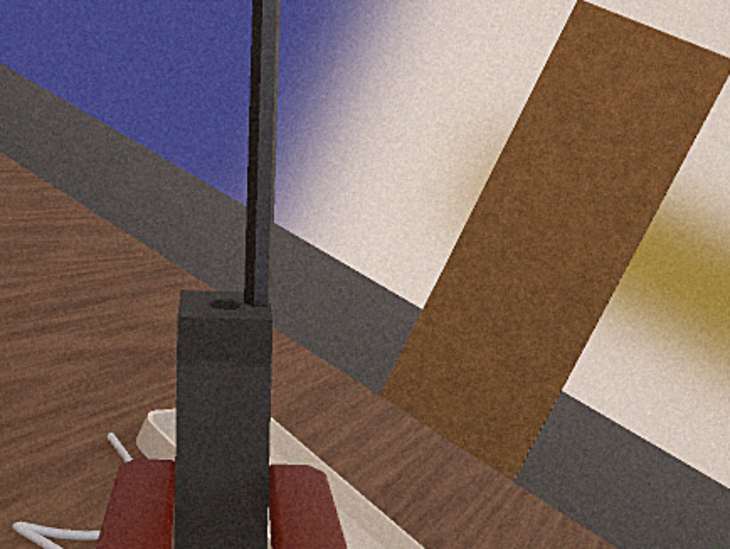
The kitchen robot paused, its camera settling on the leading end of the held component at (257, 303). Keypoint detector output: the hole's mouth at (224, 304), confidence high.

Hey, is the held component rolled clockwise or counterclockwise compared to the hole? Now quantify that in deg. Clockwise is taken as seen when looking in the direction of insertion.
Hard to tell from this view: somewhere between 8.0 deg counterclockwise and 36.0 deg counterclockwise. I'd look again from closer, or from another side.
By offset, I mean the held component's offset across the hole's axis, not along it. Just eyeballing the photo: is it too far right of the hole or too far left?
It's too far right.
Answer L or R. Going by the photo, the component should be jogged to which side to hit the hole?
L
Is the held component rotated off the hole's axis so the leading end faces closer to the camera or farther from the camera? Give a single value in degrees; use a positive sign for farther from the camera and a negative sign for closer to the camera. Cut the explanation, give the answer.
0.3
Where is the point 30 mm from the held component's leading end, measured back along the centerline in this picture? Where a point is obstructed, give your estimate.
(265, 33)
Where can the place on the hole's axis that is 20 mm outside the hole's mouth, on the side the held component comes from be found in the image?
(228, 125)
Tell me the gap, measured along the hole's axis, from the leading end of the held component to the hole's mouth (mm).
0.2 mm
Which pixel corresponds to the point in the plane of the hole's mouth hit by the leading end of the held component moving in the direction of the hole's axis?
(257, 304)
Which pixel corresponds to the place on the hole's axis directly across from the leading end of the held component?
(224, 302)
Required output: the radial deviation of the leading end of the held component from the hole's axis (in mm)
3.7 mm
